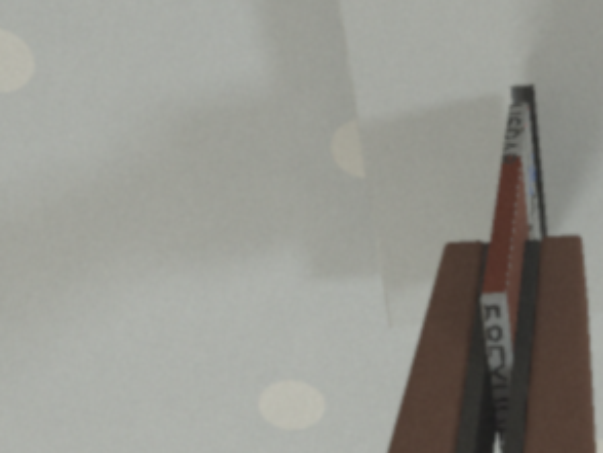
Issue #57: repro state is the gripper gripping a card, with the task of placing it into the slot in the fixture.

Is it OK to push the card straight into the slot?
Yes. It's lined up and straight, so slide it straight in.
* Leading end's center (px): (527,189)
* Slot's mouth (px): (530,173)
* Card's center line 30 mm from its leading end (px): (506,387)
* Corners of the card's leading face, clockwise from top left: (509,103), (528,102), (543,270), (526,271)
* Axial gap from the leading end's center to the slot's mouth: 3.2 mm
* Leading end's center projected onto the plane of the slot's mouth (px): (529,173)
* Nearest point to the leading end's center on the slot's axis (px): (528,189)
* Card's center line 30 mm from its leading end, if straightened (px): (505,387)
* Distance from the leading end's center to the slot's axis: 0.2 mm
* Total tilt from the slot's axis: 0°
